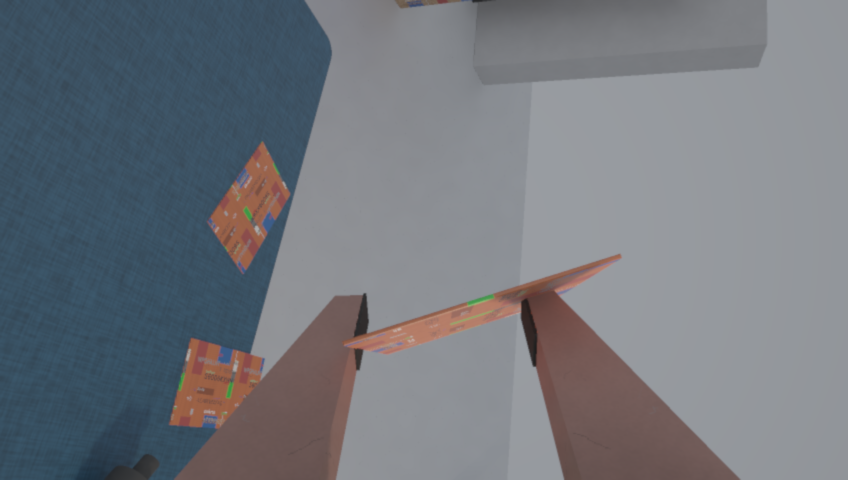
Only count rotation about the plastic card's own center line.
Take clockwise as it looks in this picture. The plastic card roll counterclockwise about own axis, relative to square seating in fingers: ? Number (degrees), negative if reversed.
16
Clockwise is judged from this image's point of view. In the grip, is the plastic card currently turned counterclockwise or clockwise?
Counterclockwise
